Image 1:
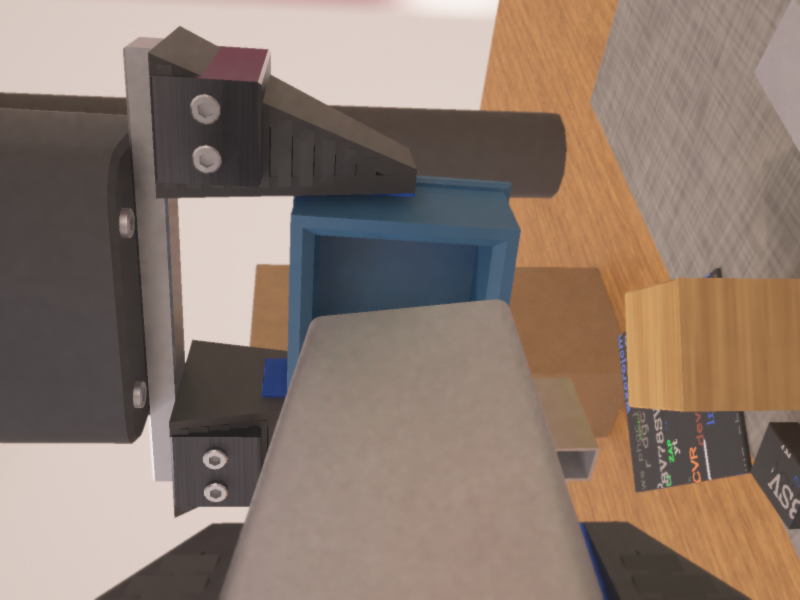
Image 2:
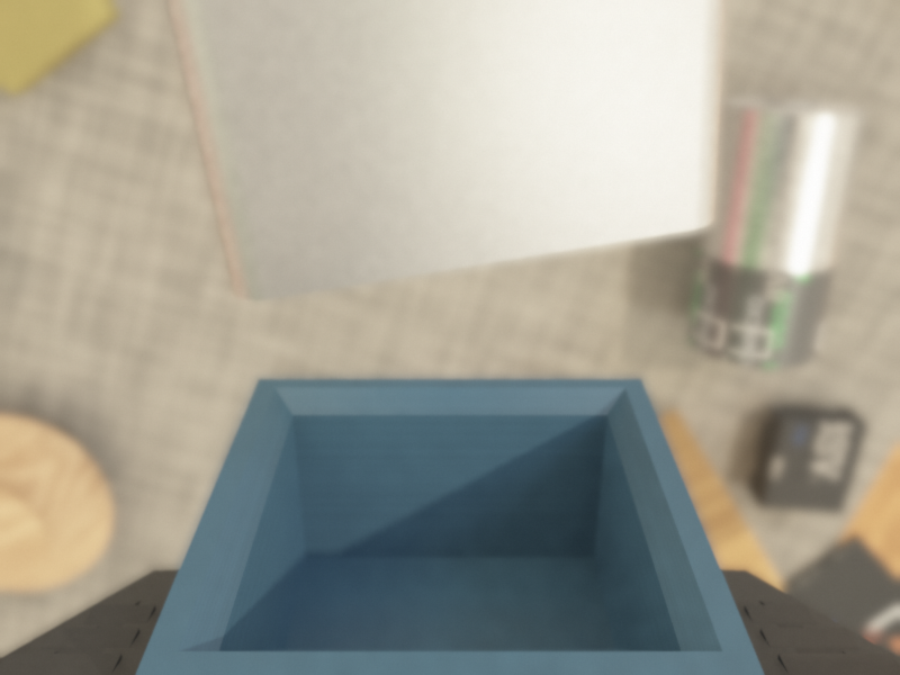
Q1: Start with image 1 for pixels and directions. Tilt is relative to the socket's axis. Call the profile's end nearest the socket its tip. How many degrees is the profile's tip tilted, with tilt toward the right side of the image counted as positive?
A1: 2.1°

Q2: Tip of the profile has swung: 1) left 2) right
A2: 2

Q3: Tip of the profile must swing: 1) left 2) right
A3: 1

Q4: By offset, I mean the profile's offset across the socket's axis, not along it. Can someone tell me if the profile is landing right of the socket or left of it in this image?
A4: It's landing right of it.

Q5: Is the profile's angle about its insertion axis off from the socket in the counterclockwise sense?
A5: Yes.

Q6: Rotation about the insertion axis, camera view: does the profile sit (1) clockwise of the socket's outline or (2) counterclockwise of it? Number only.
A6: 2

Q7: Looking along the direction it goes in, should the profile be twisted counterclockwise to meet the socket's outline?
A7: No.

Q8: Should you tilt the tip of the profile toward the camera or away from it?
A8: toward

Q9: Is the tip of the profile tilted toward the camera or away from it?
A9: away
